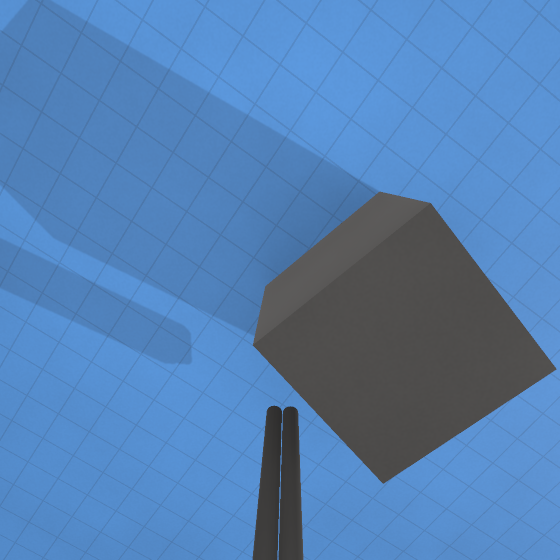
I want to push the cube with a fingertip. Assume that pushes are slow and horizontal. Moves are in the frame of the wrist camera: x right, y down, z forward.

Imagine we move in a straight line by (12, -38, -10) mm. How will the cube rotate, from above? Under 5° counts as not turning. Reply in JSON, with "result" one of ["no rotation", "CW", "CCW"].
{"result": "CW"}
